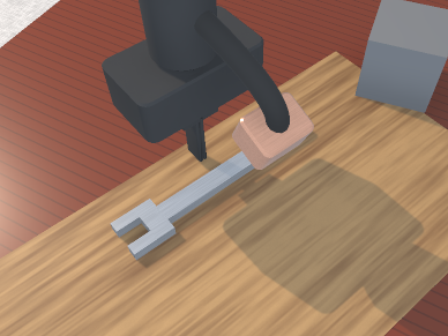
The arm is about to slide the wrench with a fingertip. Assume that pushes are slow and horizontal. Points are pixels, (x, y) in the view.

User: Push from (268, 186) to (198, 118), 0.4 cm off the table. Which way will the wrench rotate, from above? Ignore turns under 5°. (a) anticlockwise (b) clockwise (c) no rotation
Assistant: a
